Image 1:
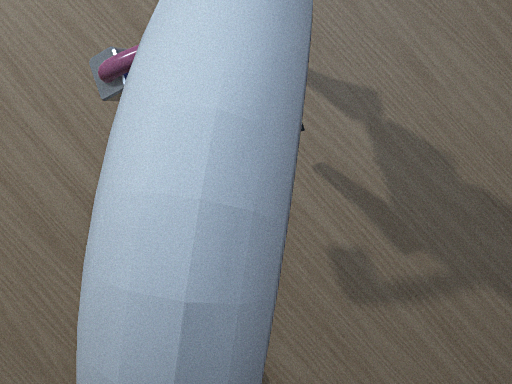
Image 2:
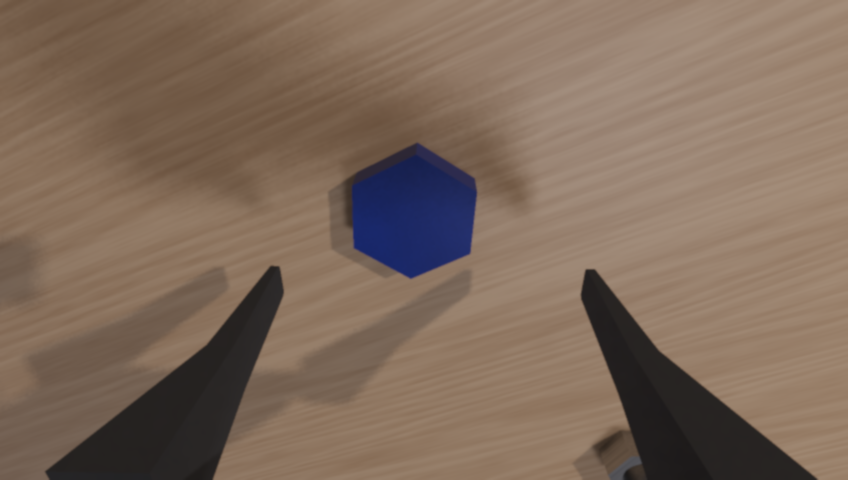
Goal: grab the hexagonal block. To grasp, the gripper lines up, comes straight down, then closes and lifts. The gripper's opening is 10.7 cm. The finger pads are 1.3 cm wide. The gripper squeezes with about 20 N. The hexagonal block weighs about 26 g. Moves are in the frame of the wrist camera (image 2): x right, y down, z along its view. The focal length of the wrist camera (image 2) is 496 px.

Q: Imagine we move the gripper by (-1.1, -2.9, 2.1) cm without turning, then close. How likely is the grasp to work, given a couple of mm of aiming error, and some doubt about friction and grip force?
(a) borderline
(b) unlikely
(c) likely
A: a

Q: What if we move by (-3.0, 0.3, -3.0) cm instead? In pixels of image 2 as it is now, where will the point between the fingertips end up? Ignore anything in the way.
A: (330, 298)

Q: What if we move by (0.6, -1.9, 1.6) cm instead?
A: (446, 228)
